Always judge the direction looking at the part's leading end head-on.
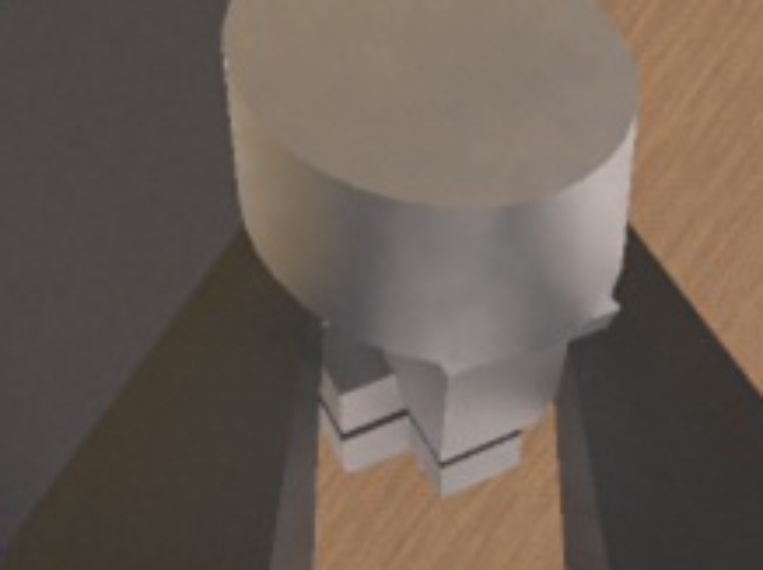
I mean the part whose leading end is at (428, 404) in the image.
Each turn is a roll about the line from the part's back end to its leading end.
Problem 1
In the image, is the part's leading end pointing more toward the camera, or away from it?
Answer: Away
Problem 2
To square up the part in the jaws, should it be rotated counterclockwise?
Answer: Yes
